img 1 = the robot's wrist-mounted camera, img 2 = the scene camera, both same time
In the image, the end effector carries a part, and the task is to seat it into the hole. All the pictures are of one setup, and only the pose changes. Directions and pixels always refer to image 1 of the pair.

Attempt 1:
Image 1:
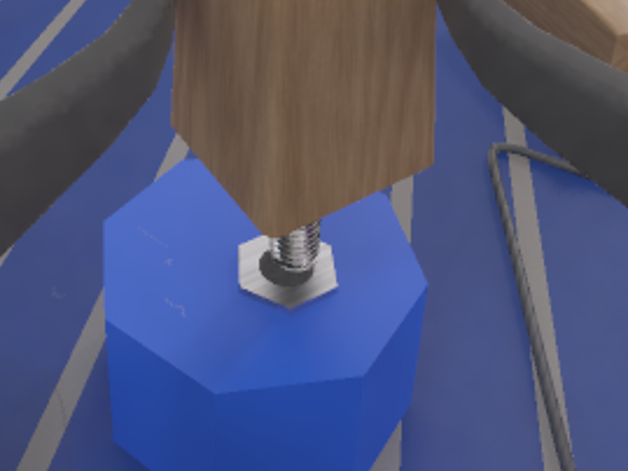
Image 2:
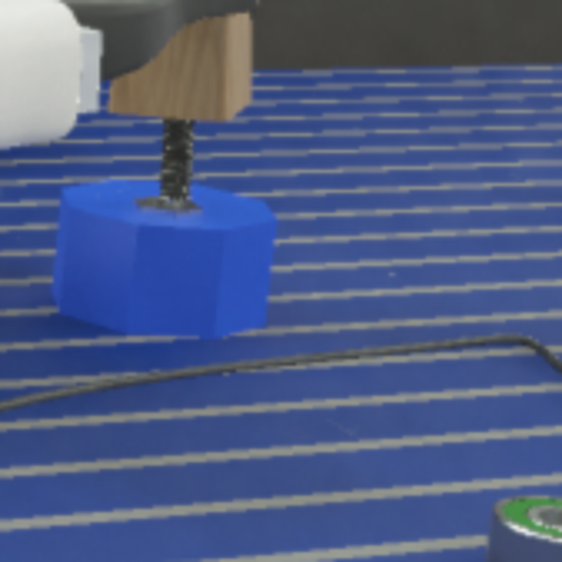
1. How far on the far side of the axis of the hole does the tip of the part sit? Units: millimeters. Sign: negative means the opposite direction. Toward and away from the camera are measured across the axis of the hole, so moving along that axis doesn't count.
1
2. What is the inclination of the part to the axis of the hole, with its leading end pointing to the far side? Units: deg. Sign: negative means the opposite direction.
3
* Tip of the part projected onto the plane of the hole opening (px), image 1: [293, 260]
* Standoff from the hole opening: 2 mm

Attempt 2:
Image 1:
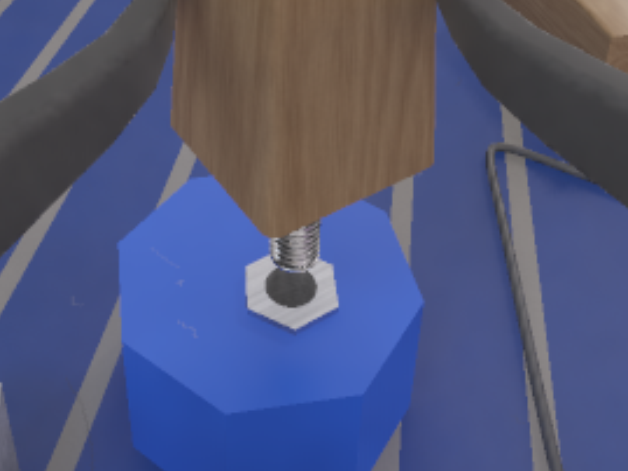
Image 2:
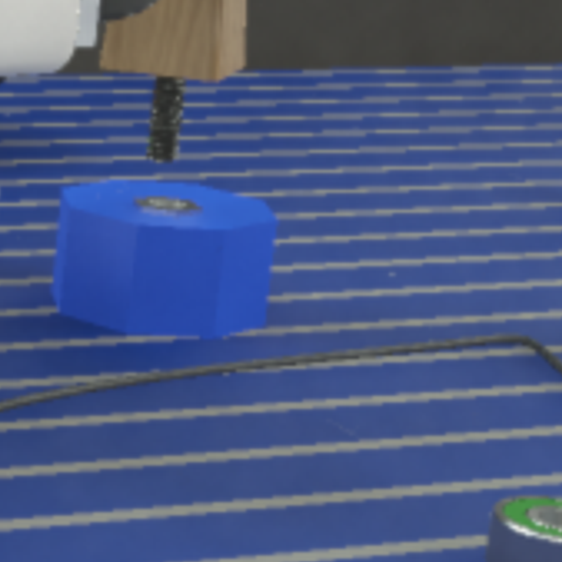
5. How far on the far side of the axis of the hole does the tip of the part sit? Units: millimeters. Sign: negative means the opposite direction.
-4
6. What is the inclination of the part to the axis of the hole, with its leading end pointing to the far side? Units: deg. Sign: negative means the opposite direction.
0
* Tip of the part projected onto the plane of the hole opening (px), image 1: [292, 304]
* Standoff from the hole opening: 11 mm

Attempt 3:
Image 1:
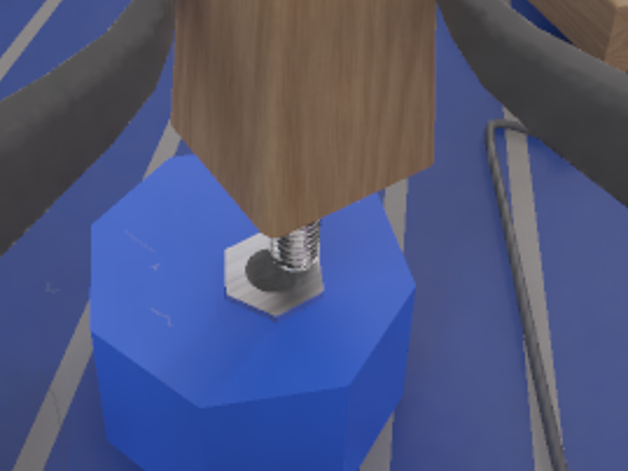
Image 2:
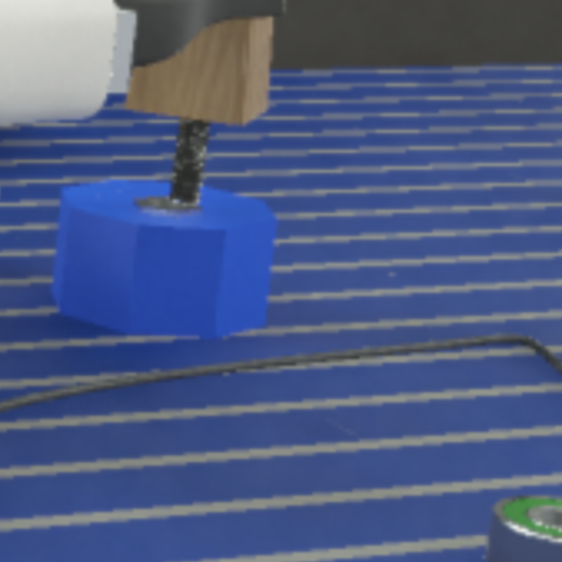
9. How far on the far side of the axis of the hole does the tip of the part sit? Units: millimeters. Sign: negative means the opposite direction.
2
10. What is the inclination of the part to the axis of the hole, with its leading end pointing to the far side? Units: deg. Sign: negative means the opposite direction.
-1
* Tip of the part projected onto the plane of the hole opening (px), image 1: [294, 259]
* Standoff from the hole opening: 1 mm
